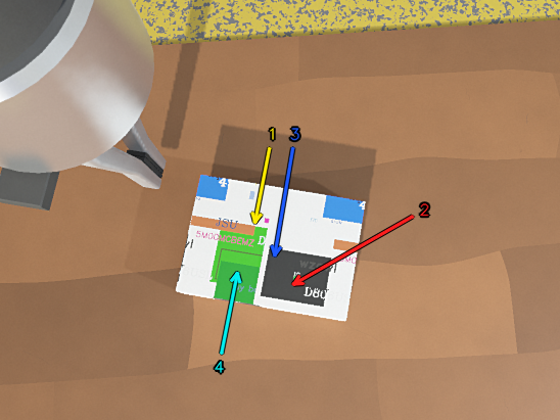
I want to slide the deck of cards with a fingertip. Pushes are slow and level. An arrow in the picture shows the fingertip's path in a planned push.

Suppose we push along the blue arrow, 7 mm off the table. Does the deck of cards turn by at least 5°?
No.
